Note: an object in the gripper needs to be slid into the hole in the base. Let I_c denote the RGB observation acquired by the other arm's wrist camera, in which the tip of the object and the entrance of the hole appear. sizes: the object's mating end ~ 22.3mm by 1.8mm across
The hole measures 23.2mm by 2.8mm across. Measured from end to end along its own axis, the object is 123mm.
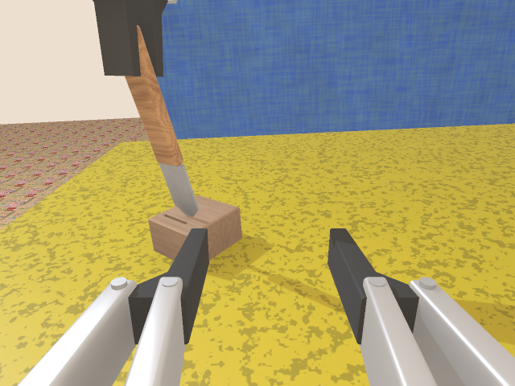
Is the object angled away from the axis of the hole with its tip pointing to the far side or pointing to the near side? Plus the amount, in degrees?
Far side, 7 degrees

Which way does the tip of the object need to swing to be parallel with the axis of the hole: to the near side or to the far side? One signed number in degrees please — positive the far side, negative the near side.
-7

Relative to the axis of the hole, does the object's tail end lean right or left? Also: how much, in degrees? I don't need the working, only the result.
Left, 10 degrees

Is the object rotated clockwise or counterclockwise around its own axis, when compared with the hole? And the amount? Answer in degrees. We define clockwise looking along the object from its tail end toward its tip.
Counterclockwise, 4 degrees

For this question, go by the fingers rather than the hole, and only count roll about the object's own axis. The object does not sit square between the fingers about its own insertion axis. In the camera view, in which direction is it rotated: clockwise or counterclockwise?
Clockwise

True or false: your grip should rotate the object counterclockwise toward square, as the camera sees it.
True

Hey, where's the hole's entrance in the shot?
x=175, y=218

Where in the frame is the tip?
x=189, y=215

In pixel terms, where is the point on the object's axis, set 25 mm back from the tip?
x=179, y=185

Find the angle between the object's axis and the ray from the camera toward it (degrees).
57 degrees

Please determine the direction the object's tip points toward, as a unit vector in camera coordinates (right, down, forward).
[0.18, 0.82, 0.54]

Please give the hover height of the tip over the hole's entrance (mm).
1 mm

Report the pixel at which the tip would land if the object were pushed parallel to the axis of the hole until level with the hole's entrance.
x=189, y=216
